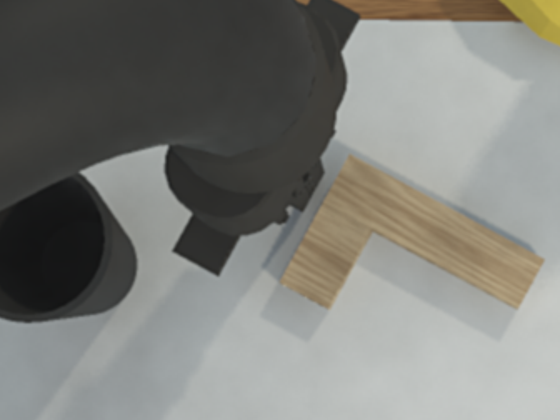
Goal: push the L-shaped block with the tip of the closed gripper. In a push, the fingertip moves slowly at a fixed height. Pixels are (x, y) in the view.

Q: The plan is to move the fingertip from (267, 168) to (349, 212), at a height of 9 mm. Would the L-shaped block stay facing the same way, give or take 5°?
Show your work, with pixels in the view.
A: In the view, it goes mostly right.
The center of mass is at (402, 239).
The push's line passes through the center of mass.
Pushing right, through the center of mass, slides it with almost no turn.
Answer: Yes.
